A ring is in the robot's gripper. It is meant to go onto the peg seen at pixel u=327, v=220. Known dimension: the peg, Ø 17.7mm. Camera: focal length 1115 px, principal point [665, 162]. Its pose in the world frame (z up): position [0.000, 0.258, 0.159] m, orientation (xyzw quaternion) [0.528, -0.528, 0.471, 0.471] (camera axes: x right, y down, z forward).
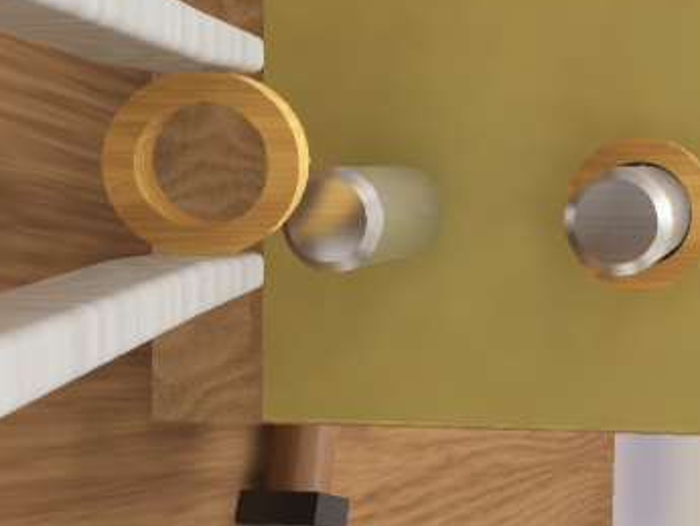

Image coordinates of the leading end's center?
[216, 160]
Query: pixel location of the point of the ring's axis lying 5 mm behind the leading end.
[208, 162]
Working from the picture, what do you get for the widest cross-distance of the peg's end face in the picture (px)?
83 px
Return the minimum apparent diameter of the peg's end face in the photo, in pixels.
79 px
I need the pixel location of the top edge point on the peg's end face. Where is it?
[324, 178]
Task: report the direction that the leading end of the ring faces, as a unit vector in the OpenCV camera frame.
[-0.15, -0.07, 0.99]
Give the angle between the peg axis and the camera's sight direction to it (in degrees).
23.6°
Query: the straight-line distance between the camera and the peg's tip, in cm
19.2 cm
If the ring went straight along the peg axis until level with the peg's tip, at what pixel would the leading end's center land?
[241, 160]
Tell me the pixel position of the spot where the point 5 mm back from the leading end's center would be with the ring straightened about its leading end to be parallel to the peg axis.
[200, 160]
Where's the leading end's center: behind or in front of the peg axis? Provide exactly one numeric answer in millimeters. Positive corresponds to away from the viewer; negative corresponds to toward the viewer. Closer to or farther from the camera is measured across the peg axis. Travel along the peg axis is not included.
14.3
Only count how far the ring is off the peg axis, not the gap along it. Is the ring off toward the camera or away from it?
away
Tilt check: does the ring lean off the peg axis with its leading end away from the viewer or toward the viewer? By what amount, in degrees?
away, 15.2°
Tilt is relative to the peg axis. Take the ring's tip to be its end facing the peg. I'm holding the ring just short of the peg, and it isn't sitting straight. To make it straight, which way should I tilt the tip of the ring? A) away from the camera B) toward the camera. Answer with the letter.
B
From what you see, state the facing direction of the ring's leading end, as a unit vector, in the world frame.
[0.07, -0.96, -0.26]
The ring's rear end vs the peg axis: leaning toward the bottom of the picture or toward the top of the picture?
down
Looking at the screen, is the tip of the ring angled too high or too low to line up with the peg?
Too high
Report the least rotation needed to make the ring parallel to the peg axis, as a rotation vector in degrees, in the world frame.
[-15, 0, -4]
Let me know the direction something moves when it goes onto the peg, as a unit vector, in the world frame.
[0.00, -1.00, 0.00]
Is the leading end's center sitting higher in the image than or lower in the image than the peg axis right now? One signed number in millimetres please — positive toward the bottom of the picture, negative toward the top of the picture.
-10.6
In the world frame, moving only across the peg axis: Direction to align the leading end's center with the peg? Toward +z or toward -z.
+z
